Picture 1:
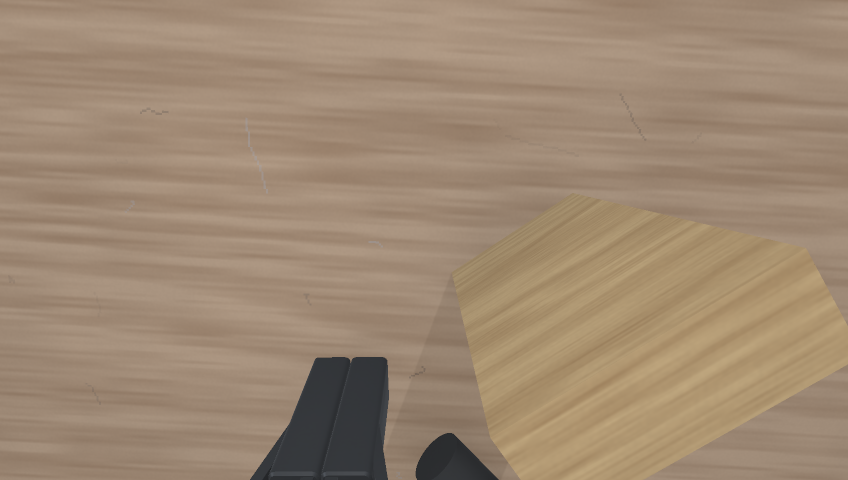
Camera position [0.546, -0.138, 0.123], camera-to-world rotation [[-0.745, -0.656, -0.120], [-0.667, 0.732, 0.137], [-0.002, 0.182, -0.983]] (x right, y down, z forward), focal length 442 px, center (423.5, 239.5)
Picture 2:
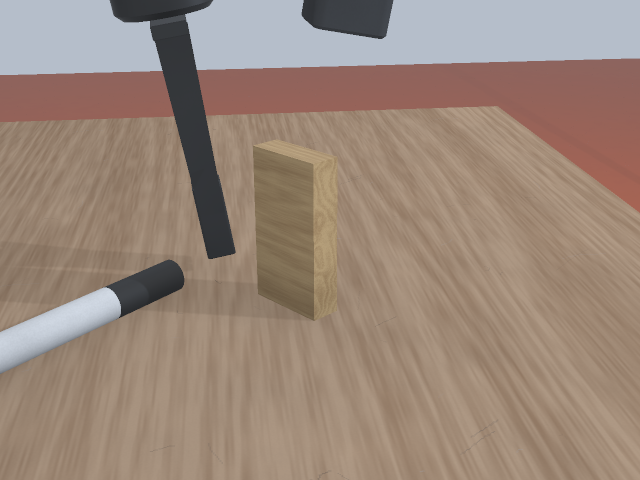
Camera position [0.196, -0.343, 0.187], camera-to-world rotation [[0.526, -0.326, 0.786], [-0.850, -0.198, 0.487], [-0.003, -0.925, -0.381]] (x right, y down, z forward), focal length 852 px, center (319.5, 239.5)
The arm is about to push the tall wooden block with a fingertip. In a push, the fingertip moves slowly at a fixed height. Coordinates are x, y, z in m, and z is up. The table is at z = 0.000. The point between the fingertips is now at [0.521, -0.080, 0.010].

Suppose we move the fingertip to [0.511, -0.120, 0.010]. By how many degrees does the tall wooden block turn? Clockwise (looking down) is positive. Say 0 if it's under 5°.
0
